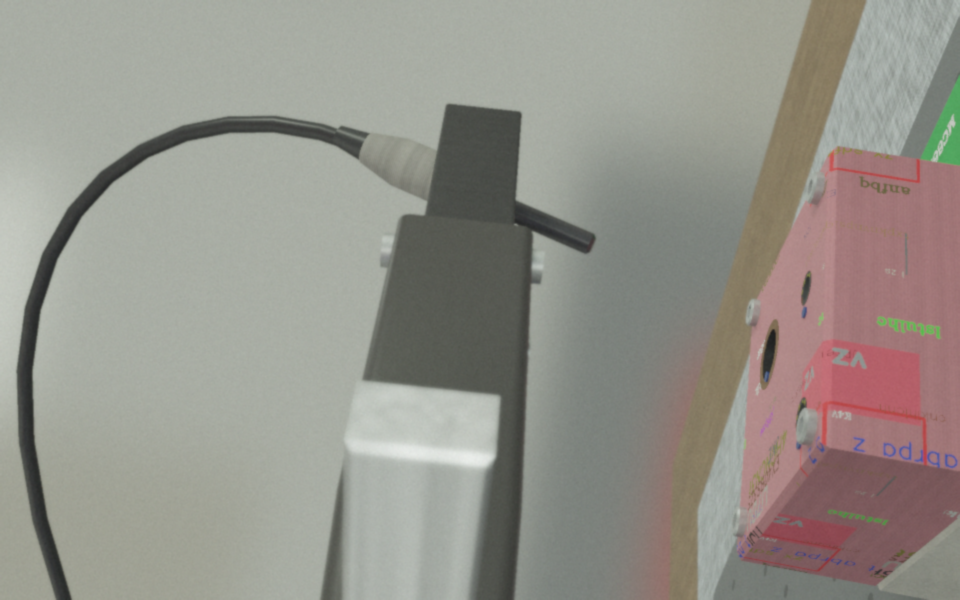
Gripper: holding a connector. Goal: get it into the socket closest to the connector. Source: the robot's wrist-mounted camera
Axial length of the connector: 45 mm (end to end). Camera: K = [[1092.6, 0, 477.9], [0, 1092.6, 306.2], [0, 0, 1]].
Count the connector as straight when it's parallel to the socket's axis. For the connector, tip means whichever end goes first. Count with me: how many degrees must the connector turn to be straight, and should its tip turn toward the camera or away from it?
6.6 degrees, away from the camera.
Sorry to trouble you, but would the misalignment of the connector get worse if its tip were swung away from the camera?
No
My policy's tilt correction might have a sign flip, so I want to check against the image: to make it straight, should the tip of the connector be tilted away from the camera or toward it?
The tip should be tilted away from the camera.
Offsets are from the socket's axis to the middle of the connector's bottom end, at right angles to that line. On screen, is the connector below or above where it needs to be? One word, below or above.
above
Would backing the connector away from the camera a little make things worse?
Yes
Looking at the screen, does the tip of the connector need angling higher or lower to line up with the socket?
Higher
